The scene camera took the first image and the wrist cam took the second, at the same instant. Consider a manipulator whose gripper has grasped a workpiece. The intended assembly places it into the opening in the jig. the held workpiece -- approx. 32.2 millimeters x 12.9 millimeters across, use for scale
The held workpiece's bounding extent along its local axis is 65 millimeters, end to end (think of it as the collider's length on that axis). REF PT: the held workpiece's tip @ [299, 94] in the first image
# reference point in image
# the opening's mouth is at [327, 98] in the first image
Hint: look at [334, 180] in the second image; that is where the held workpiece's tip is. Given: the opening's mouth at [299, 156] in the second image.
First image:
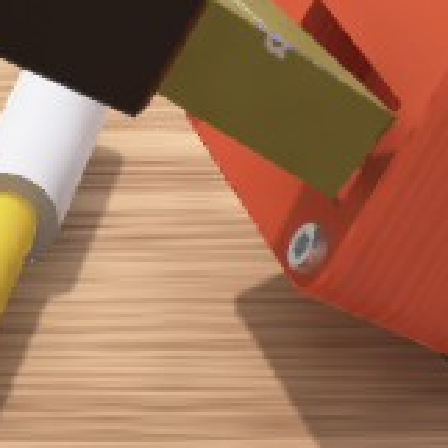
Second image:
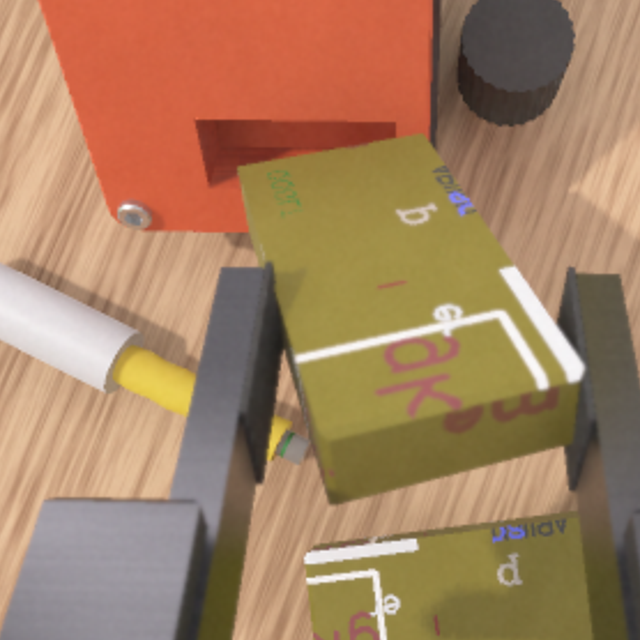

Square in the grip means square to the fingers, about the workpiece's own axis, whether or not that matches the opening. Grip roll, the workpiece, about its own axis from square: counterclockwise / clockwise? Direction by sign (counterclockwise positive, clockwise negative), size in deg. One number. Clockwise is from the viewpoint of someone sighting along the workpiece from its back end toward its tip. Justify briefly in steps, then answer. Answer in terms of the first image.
Across its tip, its midline runs from [273, 128] to [326, 60]
Square in the fingers, that would run from [272, 126] to [327, 61]
So it's rolled about 3° counterclockwise
=> 3
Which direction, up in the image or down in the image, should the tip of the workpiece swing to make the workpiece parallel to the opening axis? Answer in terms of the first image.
Up
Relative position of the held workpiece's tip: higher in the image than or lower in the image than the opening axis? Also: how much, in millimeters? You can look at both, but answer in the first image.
1.0 mm lower
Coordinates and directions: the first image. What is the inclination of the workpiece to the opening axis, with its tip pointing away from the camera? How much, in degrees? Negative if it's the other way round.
20
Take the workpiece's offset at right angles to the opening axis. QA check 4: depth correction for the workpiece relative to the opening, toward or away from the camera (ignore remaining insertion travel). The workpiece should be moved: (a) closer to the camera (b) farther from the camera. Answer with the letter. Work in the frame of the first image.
b
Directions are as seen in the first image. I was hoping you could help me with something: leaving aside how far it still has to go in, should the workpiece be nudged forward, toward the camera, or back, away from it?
back
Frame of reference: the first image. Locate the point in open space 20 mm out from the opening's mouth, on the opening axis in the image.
[198, 39]
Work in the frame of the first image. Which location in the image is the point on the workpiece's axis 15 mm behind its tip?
[228, 49]
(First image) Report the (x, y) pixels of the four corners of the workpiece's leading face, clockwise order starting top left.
[263, 1], [392, 122], [337, 191], [211, 67]
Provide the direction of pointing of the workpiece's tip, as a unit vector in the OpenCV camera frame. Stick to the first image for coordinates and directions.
[0.63, 0.40, 0.66]
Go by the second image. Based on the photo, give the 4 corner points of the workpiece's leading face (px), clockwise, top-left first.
[242, 168], [416, 136], [418, 191], [252, 223]
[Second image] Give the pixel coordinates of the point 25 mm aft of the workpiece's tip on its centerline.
[371, 258]
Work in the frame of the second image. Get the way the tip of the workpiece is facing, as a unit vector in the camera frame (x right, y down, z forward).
[-0.28, -0.60, 0.75]
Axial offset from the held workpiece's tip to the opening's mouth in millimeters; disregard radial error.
7.3 mm
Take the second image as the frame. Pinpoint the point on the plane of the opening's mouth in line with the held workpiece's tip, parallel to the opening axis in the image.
[337, 153]
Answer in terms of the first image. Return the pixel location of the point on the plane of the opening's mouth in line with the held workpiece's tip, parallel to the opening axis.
[346, 115]
